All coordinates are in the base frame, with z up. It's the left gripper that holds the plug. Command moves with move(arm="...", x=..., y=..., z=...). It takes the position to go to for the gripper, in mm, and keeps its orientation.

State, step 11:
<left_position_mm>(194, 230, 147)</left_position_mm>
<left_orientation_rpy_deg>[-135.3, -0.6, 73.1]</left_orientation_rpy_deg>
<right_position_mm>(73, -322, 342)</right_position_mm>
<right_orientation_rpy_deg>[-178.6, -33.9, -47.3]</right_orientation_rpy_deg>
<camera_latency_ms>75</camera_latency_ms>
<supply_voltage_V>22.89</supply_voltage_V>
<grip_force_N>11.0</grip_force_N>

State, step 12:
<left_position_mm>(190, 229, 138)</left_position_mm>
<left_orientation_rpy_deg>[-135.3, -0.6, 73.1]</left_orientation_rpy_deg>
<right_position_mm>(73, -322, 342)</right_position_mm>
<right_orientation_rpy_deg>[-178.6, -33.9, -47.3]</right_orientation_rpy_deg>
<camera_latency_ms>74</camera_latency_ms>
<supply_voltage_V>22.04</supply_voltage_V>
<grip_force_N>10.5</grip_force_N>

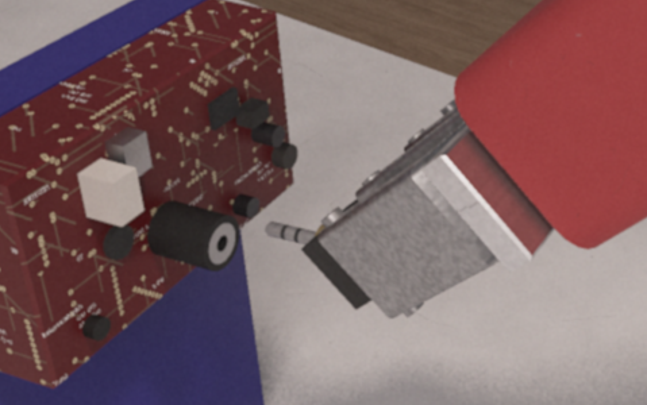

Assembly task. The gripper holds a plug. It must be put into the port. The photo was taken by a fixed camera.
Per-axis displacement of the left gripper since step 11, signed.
(-4, -1, -9)

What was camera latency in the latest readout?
74 ms
